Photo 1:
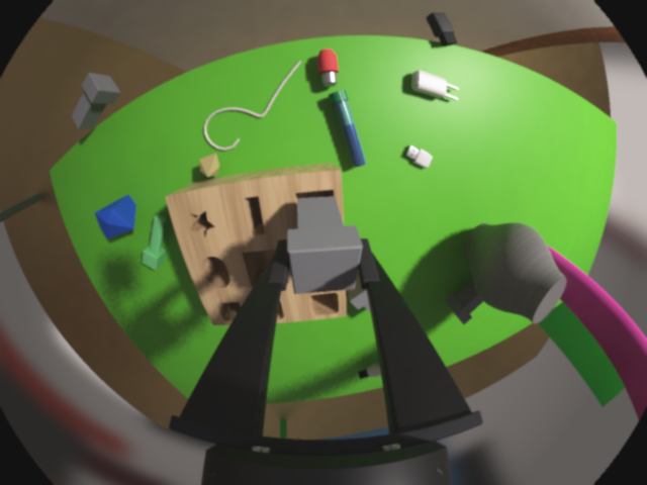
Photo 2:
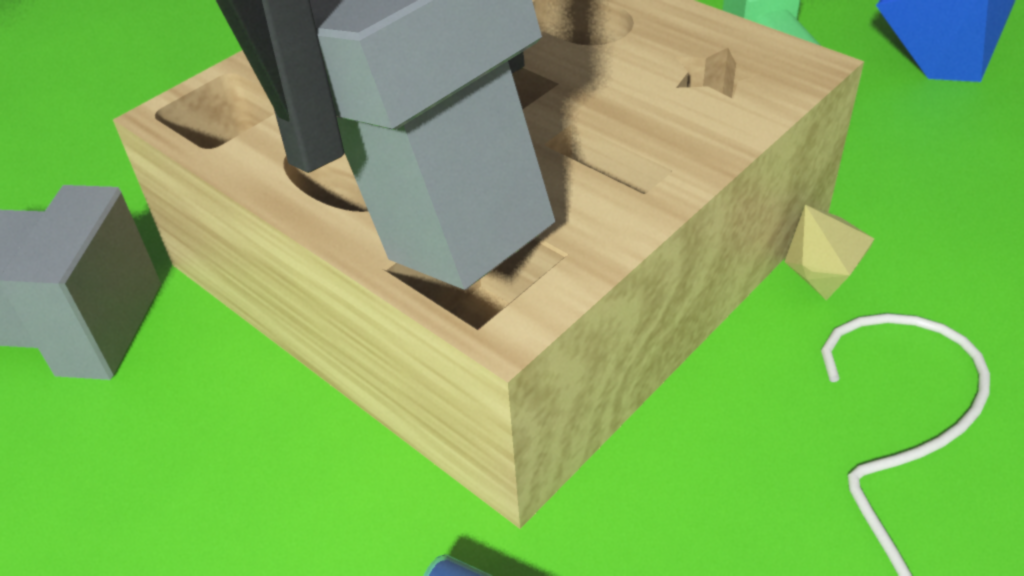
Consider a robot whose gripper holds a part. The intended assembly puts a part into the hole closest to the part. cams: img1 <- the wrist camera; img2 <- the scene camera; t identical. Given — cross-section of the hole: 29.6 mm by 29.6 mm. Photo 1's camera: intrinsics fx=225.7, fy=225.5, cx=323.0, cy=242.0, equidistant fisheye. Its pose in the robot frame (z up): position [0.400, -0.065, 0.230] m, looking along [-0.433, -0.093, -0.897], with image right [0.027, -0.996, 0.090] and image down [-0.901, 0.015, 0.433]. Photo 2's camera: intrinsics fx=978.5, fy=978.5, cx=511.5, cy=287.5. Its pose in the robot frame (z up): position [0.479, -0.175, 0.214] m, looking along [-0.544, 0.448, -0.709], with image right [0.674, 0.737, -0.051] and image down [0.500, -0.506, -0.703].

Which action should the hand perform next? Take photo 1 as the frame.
Swing the part's back end 17° nearer to the camera, pivoting on its tip. Twist it 3° anticlockwise, as seen from its back end. Then guide it straight in.
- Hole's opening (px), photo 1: (315, 209)
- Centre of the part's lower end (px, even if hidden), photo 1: (316, 212)
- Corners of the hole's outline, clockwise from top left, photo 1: (295, 193), (332, 190), (335, 224), (299, 228)
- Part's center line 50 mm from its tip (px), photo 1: (323, 259)
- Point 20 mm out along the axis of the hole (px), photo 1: (317, 218)
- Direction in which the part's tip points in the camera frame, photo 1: [-0.11, -0.68, 0.72]
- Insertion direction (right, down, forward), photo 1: [-0.09, -0.43, 0.90]
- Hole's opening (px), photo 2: (475, 261)
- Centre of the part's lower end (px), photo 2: (471, 244)
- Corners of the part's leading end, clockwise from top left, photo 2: (396, 261), (476, 205), (550, 226), (466, 289)
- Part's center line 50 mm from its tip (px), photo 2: (399, 40)
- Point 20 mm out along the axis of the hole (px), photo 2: (468, 195)
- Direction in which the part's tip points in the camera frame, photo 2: [0.27, 0.80, 0.53]
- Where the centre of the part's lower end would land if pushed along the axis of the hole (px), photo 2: (473, 261)
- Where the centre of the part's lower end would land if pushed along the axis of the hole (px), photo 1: (315, 210)
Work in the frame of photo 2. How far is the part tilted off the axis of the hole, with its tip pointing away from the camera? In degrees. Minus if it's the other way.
-13
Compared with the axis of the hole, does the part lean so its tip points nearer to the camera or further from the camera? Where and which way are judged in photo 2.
Nearer
